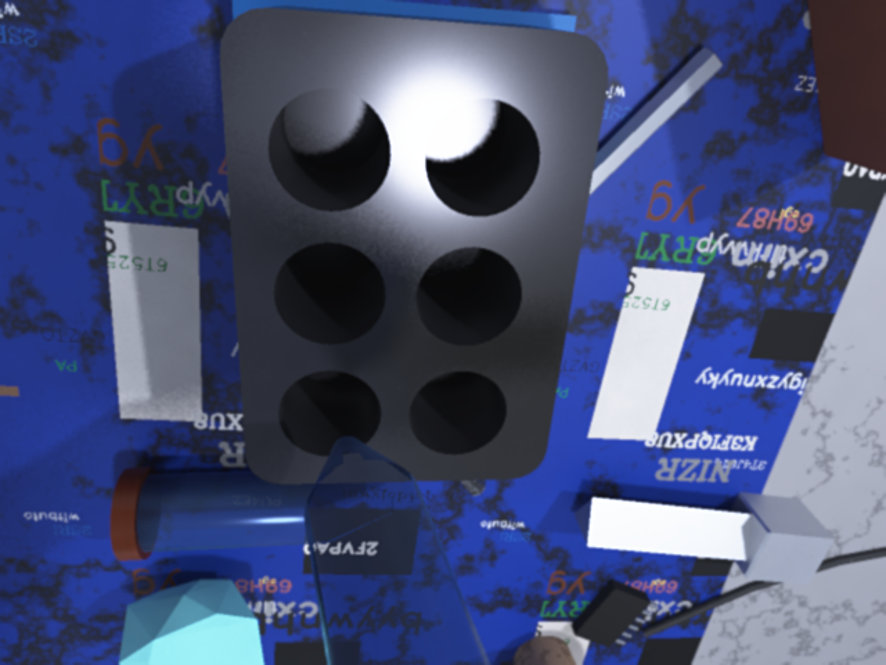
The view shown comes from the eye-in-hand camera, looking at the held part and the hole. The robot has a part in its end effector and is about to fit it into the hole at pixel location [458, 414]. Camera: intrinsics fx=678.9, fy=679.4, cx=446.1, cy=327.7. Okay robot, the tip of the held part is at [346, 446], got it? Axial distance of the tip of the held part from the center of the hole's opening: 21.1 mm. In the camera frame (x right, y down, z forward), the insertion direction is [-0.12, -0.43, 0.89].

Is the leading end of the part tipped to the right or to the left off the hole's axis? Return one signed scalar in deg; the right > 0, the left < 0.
-9.6

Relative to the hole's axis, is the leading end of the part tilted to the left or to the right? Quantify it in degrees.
9.6° left

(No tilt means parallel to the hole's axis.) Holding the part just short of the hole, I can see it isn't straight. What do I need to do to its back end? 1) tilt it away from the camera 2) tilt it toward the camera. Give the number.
2

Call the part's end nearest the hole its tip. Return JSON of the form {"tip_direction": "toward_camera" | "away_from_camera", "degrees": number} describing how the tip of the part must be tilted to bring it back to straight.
{"tip_direction": "away_from_camera", "degrees": 1.5}

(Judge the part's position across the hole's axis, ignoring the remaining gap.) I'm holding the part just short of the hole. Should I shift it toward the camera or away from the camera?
I should shift it away from the camera.

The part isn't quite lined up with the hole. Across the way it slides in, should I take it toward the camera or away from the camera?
away
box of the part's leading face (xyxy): [333, 436, 359, 457]
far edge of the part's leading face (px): [348, 457]
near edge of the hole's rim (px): [454, 371]
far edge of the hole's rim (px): [461, 454]
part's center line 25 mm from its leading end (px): [364, 512]
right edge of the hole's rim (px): [506, 407]
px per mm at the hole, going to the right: 3.5
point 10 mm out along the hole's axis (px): [463, 434]
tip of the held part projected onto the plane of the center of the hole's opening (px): [346, 402]
